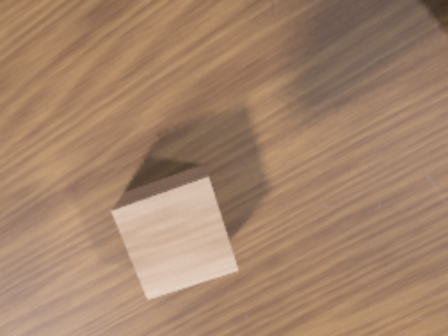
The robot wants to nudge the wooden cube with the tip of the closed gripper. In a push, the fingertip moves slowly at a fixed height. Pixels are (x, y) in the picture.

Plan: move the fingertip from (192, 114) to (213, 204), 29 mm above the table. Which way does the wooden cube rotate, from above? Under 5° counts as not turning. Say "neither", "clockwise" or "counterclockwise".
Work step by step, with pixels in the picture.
In the picture, it goes mostly down.
The center of mass is at (176, 229). Projected to the push's height, it's at (176, 236).
The push's line passes right of the center of mass.
Pushing down, right of the center of mass, turns it clockwise.
Answer: clockwise
